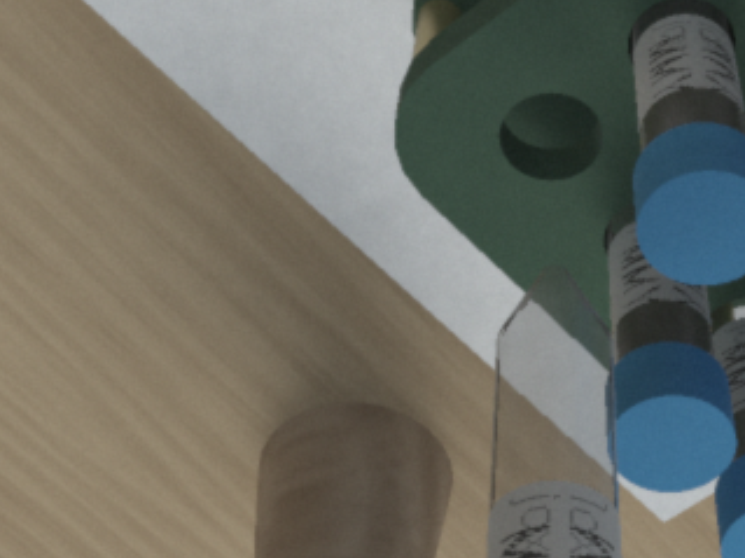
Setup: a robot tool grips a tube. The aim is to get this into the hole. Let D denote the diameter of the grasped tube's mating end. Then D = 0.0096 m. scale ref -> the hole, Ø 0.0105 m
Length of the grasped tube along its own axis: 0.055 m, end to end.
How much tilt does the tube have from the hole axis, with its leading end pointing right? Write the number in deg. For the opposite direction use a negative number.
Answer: 0

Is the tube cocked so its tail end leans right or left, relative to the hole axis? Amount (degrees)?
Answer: 0°

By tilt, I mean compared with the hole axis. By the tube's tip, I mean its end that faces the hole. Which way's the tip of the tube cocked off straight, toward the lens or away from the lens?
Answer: Toward

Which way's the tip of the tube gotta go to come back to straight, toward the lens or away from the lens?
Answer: Away

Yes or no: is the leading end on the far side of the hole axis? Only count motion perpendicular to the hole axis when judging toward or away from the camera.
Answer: No

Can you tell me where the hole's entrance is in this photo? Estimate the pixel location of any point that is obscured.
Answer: [551, 137]

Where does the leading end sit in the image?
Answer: [554, 274]

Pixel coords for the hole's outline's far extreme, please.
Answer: [551, 180]

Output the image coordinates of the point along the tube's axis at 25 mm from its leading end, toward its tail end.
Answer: [554, 503]

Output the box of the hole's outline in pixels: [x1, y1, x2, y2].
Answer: [499, 92, 602, 180]

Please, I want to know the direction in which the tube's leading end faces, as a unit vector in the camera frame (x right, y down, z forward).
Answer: [0.00, -0.57, 0.82]

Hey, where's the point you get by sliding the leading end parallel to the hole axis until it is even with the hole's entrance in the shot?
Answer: [554, 112]
